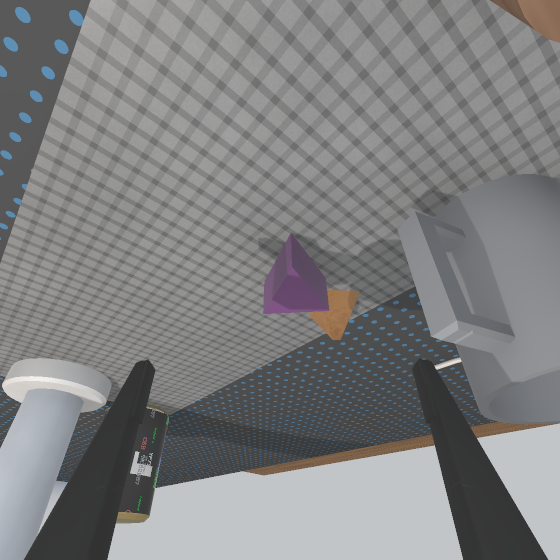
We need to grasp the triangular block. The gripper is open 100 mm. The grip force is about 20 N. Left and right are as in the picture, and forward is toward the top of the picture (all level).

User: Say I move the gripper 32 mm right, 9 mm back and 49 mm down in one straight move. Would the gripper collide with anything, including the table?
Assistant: Yes
